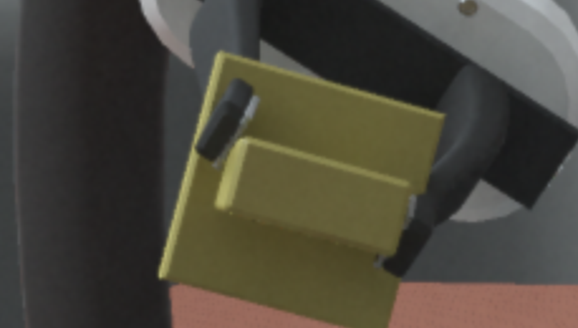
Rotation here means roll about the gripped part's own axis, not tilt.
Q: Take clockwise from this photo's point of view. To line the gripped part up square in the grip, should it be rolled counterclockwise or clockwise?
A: clockwise
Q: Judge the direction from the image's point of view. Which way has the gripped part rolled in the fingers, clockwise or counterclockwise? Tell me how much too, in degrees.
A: 17 degrees counterclockwise
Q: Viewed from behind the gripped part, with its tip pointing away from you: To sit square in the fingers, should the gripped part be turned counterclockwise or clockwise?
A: counterclockwise
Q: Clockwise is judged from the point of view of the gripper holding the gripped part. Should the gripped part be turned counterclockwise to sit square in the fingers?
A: yes
